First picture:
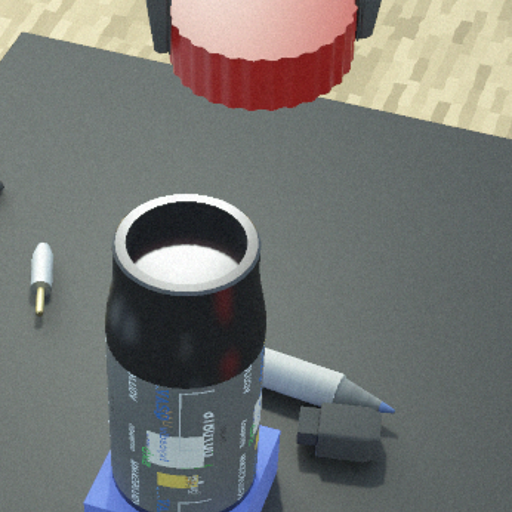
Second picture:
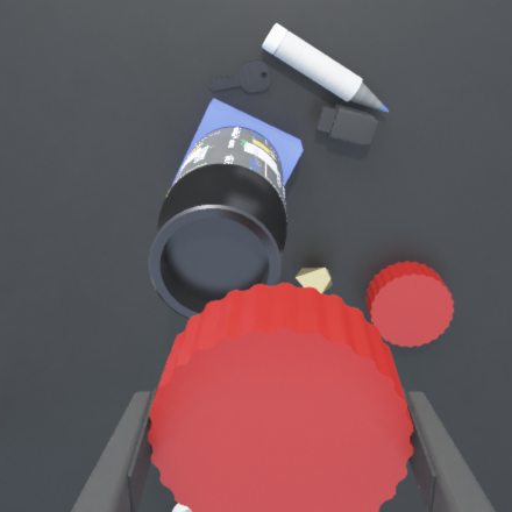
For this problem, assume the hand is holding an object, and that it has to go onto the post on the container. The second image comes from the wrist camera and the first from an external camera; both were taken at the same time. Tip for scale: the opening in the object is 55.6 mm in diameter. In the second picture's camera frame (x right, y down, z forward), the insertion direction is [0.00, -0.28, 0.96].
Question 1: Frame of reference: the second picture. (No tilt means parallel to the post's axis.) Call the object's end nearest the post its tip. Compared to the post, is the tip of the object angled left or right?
Right.
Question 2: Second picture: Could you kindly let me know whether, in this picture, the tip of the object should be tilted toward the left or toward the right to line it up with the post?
The tip should be tilted toward the left.
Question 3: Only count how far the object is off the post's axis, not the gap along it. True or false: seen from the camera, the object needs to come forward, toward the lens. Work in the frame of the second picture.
False
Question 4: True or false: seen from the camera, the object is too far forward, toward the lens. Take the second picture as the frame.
True
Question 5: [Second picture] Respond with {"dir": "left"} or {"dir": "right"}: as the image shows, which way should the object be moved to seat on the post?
{"dir": "left"}
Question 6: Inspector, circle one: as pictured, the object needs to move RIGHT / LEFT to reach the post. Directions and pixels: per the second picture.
Left
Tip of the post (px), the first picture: [186, 241]
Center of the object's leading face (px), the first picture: [261, 53]
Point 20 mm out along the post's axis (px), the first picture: [186, 199]
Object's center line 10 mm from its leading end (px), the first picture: [261, 27]
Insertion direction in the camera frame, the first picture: [0.02, 0.64, 0.76]
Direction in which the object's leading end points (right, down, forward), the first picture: [0.05, 0.64, 0.77]
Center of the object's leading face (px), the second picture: [280, 385]
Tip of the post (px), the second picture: [214, 268]
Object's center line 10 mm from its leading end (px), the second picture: [279, 414]
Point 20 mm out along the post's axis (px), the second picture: [209, 293]
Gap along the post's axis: 75.7 mm
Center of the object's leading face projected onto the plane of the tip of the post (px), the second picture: [275, 255]
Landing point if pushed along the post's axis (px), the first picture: [251, 225]
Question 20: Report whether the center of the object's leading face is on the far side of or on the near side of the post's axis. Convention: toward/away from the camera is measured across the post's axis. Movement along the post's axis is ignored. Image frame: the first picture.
Far side
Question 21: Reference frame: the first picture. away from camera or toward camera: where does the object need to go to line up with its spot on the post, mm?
toward camera, 9.5 mm
